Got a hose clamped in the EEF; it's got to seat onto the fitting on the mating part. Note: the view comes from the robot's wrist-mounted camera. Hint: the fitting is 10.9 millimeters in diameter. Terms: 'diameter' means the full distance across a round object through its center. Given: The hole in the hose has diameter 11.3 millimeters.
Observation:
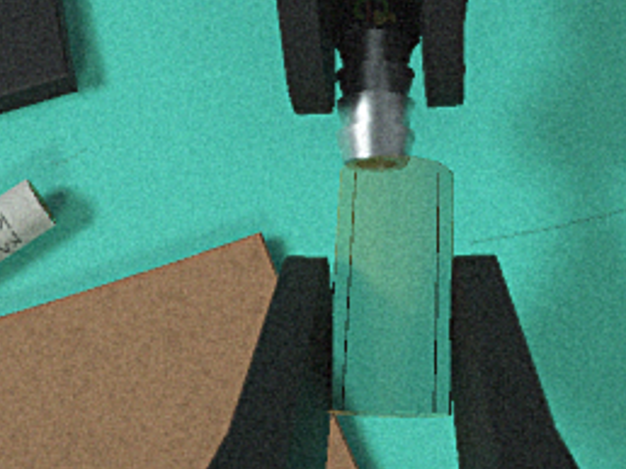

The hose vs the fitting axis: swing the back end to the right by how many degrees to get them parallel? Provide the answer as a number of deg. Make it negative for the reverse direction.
3

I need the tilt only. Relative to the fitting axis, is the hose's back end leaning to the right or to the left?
left

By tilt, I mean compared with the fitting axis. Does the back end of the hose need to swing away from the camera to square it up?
Yes

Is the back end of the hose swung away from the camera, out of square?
No

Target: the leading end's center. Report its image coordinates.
x=397, y=174

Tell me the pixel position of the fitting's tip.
x=375, y=164

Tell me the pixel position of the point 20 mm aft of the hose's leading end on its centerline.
x=391, y=323

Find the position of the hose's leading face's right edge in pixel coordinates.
x=454, y=176

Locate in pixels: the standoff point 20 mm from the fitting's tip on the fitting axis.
x=376, y=316

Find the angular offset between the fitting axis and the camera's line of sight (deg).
76

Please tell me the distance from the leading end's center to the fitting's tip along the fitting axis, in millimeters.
1.1

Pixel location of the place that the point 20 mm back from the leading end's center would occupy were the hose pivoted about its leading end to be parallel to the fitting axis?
x=398, y=325

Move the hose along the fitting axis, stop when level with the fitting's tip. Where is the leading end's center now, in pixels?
x=397, y=166

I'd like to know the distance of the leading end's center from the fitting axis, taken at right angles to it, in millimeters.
3.1
